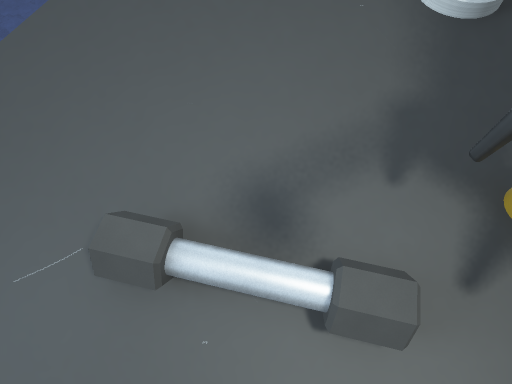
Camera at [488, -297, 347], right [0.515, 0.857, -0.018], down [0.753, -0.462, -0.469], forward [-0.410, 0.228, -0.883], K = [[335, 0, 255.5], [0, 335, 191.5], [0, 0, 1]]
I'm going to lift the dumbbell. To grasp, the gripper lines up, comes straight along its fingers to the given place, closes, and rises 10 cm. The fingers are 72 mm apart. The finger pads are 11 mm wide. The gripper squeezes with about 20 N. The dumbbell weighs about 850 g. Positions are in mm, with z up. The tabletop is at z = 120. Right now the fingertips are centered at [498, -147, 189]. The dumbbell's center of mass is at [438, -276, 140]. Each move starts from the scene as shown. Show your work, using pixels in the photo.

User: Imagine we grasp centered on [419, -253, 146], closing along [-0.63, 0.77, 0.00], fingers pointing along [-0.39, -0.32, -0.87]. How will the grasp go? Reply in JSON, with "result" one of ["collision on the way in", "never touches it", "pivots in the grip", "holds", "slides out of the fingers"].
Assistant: Open fingertips: [244, 281] and [281, 181]
Their height above the table: 26 mm
Way in: a finger hits the dumbbell at [252, 283].
Answer: {"result": "collision on the way in"}

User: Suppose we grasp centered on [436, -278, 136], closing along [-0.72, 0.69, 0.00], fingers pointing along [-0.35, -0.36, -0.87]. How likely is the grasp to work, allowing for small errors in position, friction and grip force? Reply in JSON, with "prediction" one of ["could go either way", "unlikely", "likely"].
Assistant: Open fingertips: [230, 334] and [257, 223]
Their height above the table: 16 mm
Way in: clear.
The fingers overlap it by 22 mm from their tips.
Width at the pads: 23 mm
Once gripped, the pads press on it head-on.
Weight: about 850 g
Center of mass: [248, 273]
The pads can hold that.
Answer: {"prediction": "likely"}

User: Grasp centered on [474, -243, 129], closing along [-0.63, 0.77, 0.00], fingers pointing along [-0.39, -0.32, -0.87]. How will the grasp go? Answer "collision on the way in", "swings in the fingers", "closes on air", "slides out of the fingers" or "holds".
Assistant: Open fingertips: [307, 359] and [336, 247]
Their height above the table: 9 mm
Way in: clear.
The fingers overlap it by 38 mm from their tips.
Width at the pads: 46 mm
Once gripped, the pads press on it head-on.
Weight: about 850 g
Center of mass: [248, 273]
That's more twist than the pads can resist.
Answer: swings in the fingers
